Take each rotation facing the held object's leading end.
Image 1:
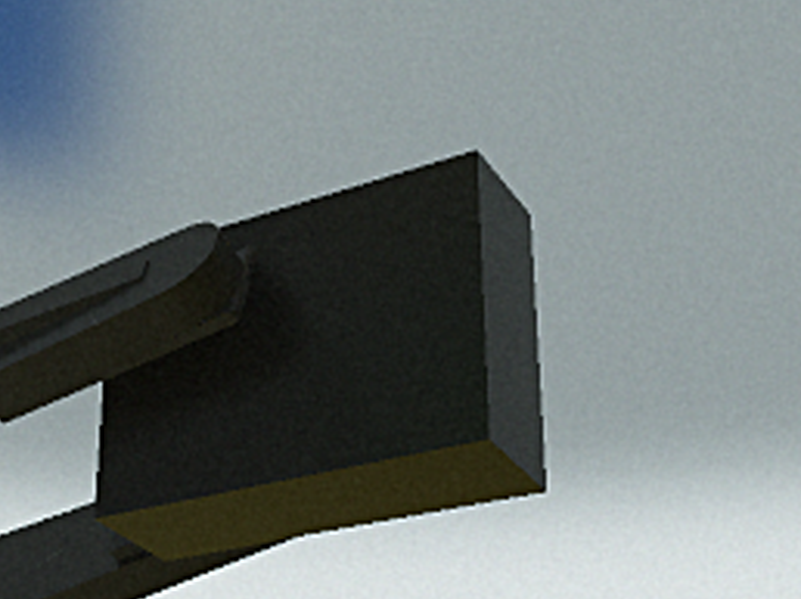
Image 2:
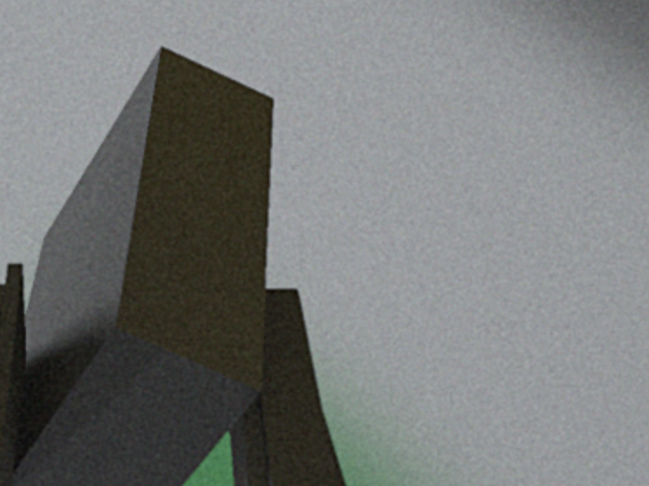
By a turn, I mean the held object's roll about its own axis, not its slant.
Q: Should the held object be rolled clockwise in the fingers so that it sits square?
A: Yes
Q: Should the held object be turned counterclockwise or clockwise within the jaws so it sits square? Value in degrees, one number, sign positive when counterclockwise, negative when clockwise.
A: -25.5
